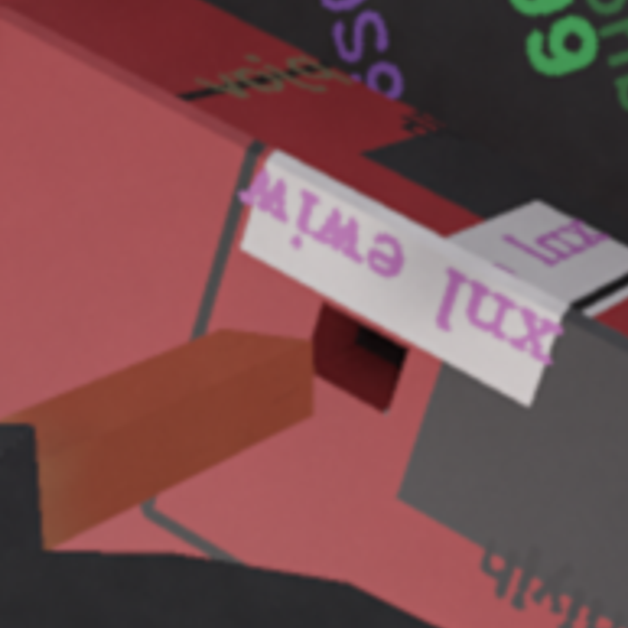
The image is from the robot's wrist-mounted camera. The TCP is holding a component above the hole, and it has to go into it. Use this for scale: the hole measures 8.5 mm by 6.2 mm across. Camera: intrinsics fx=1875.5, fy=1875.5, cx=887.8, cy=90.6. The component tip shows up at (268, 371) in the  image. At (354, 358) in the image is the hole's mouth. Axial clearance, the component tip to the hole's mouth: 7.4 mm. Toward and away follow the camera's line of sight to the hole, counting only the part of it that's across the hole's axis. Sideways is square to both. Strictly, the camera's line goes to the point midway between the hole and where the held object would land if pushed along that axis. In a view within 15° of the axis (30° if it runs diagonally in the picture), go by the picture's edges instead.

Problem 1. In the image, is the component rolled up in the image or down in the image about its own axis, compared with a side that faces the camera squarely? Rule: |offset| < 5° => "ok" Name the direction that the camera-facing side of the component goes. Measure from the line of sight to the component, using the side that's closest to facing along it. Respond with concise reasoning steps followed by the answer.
Across its tip, its midline runs from (266, 334) to (269, 408)
Square to the camera, that would run from (252, 336) to (284, 406)
So it's rolled about 27° down in the image
=> down

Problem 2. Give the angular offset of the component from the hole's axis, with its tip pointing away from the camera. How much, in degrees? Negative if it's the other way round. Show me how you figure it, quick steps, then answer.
If it were straight, the component would be seen about 41° from end-on
It's seen about 41° from end-on
Its back end leans 41 - 41 = 0°
=> 0

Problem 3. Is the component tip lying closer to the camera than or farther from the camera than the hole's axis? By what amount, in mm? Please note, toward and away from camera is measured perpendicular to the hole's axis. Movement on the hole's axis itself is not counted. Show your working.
Tip at (268, 371), hole at (354, 358)
Gap along the axis ≈ 7.4 mm
Pushed straight in, it lands at (326, 344)
Its miss has a component of 19.9 px farther from the camera
Scale that way ≈ 10.3 px/mm
Offset = 19.9 / 10.3 = 1.9 mm
=> 1.9 mm farther

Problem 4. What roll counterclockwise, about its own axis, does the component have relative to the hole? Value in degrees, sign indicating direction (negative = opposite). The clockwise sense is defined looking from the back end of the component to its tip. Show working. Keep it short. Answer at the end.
Across its tip, its midline runs from (266, 334) to (269, 408)
Matched to the hole, that would run from (278, 338) to (257, 404)
So it's rolled about 21° counterclockwise
=> 21

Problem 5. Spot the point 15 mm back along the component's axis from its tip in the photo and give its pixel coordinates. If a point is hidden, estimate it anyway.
(129, 434)

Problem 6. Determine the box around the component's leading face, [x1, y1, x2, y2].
[221, 328, 314, 414]

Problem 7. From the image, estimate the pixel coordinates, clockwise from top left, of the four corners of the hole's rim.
(322, 300), (410, 348), (387, 416), (301, 367)

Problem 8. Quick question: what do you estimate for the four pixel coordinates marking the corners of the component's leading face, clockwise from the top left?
(221, 328), (312, 340), (314, 414), (225, 401)

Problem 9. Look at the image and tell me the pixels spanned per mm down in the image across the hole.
12.6

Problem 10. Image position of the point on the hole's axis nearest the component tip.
(297, 385)
